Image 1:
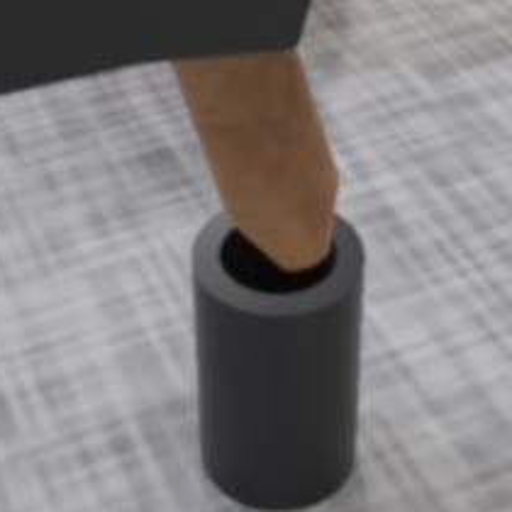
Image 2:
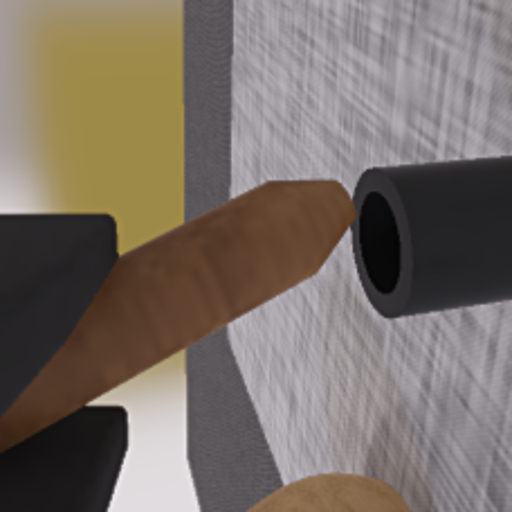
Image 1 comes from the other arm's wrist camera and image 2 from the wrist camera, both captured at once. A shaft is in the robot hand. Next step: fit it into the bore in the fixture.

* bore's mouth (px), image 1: (277, 253)
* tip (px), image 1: (303, 253)
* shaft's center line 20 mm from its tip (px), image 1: (261, 133)
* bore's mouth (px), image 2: (378, 242)
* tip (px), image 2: (342, 200)
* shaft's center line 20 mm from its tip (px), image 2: (238, 255)
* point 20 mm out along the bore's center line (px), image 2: (269, 256)
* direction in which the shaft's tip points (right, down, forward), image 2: [0.84, -0.42, 0.34]
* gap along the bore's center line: 8 mm
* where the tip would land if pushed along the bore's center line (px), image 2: (384, 195)
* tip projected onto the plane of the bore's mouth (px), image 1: (302, 292)
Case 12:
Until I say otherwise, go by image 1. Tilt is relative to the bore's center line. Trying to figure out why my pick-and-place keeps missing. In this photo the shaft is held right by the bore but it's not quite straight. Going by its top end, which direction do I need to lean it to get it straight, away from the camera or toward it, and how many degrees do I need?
Toward the camera, 11°
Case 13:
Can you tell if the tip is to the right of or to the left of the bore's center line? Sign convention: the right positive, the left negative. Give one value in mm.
+4
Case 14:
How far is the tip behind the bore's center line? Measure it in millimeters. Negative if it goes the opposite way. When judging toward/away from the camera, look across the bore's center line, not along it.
-8
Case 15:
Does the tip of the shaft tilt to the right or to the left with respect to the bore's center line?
right
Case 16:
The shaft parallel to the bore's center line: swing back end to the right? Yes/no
yes
